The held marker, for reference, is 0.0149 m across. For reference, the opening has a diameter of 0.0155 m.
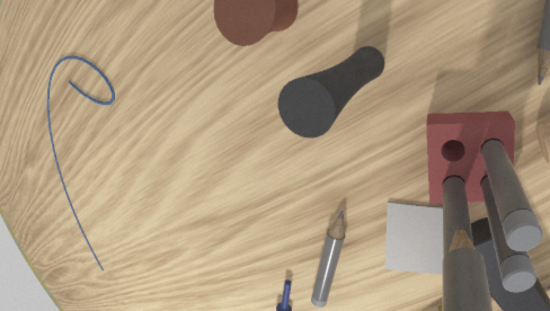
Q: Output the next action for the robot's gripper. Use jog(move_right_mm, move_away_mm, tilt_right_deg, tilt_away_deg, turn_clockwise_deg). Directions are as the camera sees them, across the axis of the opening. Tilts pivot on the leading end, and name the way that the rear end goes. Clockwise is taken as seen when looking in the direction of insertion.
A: jog(0.0, 0.2, 0, 0, 0)
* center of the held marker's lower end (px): [460, 225]
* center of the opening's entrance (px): [453, 150]
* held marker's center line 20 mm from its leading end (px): [462, 255]
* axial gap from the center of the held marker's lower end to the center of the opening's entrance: 83.9 mm
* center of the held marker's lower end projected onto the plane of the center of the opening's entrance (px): [453, 150]
